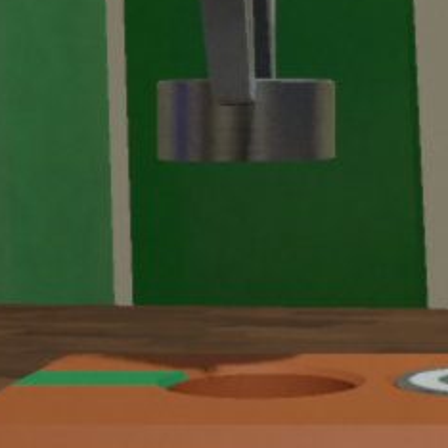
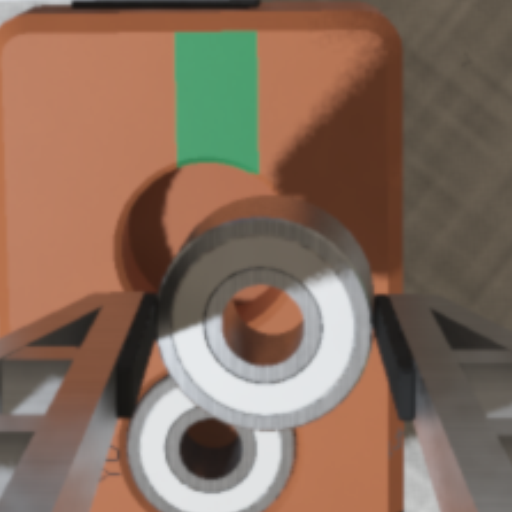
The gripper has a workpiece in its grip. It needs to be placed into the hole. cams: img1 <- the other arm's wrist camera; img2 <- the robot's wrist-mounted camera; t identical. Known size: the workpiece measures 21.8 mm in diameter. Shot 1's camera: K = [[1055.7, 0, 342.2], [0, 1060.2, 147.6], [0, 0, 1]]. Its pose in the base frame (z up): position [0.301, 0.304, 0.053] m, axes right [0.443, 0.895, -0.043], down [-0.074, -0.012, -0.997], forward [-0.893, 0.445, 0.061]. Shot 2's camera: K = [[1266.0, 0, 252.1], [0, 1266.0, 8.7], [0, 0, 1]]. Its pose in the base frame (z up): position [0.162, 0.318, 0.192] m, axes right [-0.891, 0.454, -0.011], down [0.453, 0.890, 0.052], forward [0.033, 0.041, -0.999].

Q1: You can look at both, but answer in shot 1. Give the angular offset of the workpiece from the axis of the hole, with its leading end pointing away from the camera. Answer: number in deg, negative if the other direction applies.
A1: 5
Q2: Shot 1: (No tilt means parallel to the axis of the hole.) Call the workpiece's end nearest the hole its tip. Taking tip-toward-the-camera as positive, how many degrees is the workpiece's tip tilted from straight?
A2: -5 degrees
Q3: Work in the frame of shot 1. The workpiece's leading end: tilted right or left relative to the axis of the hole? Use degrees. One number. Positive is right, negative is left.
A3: 1
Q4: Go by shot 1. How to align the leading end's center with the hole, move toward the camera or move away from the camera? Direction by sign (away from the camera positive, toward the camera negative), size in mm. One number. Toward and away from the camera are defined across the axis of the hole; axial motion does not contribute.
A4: -8.2
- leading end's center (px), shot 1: x=247, y=157
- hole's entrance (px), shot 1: x=261, y=380
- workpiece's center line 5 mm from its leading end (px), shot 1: x=247, y=117
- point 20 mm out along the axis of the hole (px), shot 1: x=262, y=205
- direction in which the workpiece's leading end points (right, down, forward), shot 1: [0.01, 1.00, 0.04]
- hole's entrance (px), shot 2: x=207, y=250
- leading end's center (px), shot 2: x=271, y=296
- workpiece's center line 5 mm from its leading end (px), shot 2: x=267, y=311
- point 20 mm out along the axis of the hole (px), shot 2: x=199, y=301
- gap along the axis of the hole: 26.0 mm
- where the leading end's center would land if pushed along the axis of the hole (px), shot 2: x=270, y=230
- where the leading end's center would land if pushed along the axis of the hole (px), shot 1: x=246, y=369
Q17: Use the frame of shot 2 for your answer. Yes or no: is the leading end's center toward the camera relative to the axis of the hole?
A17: yes
